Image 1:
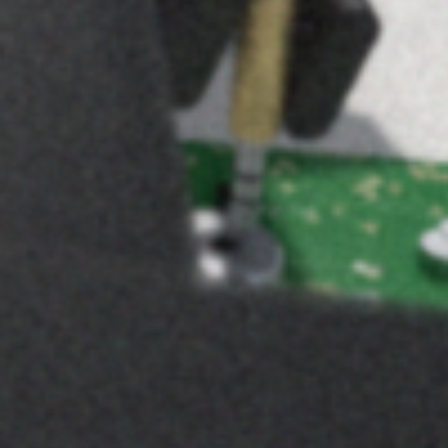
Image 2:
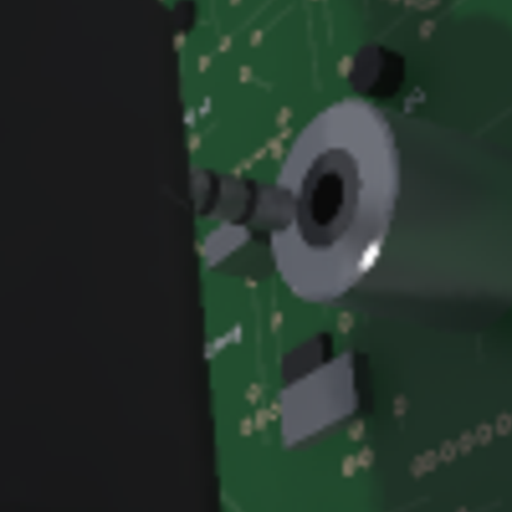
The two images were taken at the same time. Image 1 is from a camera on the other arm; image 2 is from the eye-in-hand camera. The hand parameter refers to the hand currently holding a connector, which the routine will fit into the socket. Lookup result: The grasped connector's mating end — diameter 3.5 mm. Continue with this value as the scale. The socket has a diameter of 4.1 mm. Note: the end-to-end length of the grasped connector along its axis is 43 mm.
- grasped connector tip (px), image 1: (242, 228)
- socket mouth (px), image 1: (224, 244)
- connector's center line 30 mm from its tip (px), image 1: (265, 11)
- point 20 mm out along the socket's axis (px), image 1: (250, 111)
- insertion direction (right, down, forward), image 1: [-0.04, 0.84, 0.54]
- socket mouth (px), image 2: (327, 198)
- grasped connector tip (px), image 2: (286, 211)
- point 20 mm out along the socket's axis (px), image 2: (94, 135)
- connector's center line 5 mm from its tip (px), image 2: (234, 200)
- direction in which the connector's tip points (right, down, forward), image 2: [0.85, 0.21, 0.48]
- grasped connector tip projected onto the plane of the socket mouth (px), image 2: (312, 218)
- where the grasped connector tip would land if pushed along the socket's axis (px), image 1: (239, 243)

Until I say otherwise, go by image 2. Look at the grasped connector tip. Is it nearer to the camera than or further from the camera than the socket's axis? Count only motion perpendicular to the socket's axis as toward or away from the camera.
further

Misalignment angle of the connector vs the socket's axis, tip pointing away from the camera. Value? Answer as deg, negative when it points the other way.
5.5

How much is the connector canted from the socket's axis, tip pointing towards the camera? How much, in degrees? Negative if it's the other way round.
-5.5
